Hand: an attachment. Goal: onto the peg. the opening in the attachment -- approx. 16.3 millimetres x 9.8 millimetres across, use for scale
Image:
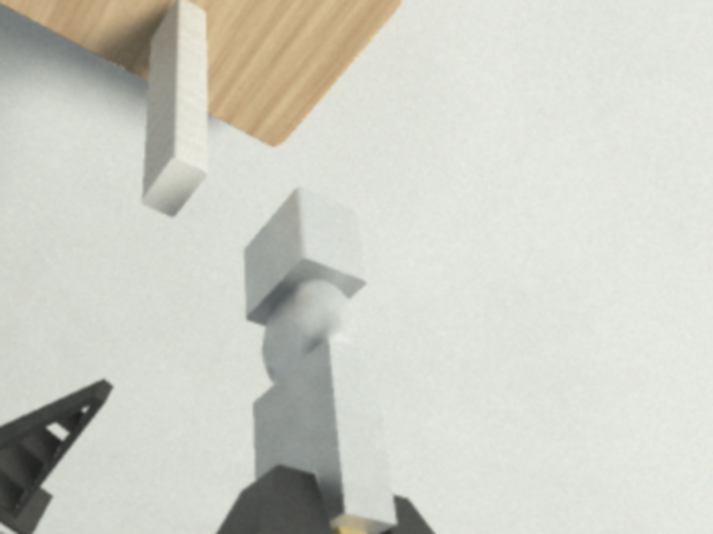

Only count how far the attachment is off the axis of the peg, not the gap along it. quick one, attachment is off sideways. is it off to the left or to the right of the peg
to the right

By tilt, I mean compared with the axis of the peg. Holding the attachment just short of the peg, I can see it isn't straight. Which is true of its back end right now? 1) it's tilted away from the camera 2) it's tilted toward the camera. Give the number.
1

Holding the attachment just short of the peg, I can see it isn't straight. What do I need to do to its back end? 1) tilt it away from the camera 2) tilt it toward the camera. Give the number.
2

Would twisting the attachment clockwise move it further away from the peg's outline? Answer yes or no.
No

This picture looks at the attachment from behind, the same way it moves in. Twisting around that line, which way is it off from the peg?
Counterclockwise.

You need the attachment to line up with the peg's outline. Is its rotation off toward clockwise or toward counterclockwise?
It's off toward counterclockwise.

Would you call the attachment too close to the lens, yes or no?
No

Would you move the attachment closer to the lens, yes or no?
Yes

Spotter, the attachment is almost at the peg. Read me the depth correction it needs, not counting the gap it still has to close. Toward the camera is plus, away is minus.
+2.0 mm
